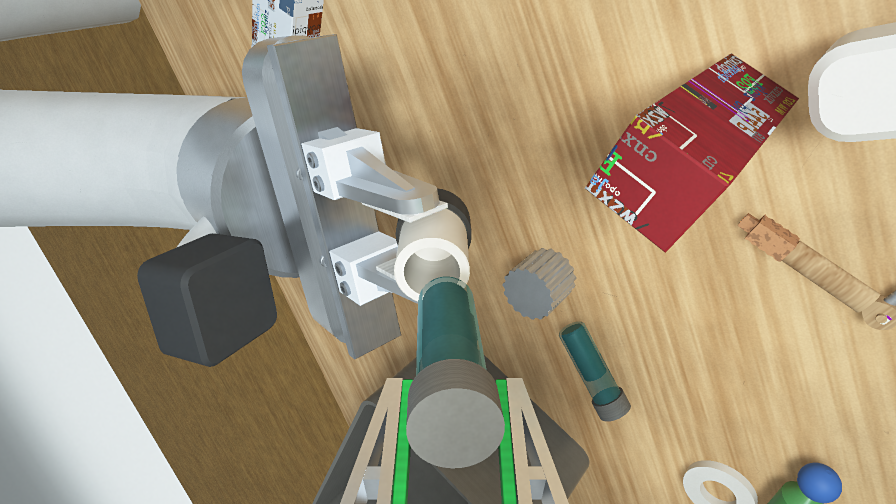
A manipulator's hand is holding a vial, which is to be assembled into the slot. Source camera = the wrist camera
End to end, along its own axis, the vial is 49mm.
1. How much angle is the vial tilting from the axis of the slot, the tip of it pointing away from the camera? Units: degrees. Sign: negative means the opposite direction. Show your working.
If it were straight, the vial would be seen about 31° from end-on
It's seen about 27° from end-on
Its back end leans 31 - 27 = 4° towards the camera, so its tip points away from the camera
Answer: 4

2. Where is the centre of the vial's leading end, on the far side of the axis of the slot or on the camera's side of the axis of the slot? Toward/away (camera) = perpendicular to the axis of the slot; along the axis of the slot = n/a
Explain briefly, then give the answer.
Tip at (445, 300), slot at (432, 272)
Gap along the axis ≈ 11.3 mm
Pushed straight in, it lands at (445, 278)
Its miss has a component of 5.1 px away from the camera
Scale that way ≈ 3.25 px/mm
Offset = 5.1 / 3.25 = 1.6 mm
Answer: far side

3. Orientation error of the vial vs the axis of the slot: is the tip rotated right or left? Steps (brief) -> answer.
Tip at (445, 300)
30 mm back along its center line: (451, 367)
If it were straight, that would be at (446, 377)
The difference has a component of 4.7 px right
At about 4.96 px/mm, that's 4.7 / 4.96 = 0.9 mm
Its back end leans asin(0.9 / 30) = 2° that way, so its tip points left
Answer: left

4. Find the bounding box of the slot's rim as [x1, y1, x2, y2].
[403, 247, 460, 296]

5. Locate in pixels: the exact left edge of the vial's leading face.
(421, 299)

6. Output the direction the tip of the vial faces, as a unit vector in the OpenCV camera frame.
[-0.05, -0.37, 0.93]

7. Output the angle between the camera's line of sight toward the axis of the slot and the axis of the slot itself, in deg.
29°

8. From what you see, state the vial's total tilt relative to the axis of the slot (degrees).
5°
